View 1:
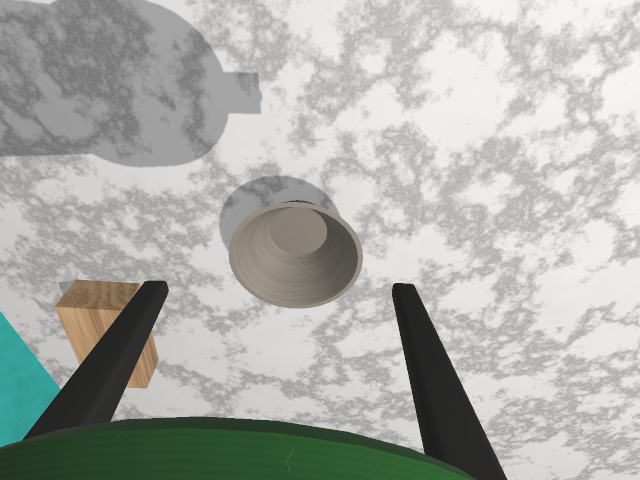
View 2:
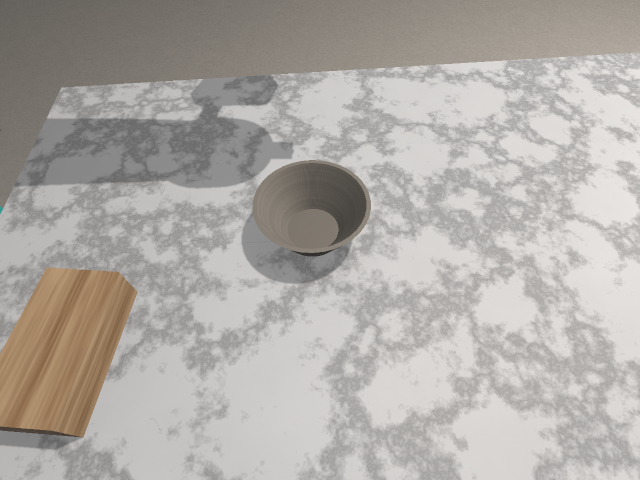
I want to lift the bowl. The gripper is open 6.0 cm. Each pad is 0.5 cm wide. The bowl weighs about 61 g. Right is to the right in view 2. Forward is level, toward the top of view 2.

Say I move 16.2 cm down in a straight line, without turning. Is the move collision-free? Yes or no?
Yes
